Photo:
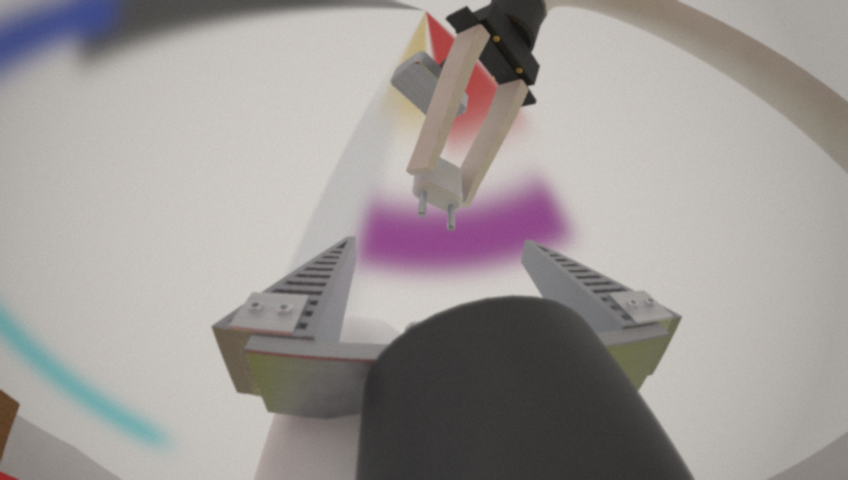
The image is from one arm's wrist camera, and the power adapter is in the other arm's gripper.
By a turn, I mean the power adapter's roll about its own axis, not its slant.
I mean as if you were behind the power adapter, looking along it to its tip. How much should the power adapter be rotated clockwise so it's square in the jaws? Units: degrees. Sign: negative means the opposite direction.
-19
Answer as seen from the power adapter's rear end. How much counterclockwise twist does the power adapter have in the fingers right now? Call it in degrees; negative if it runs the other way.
-19
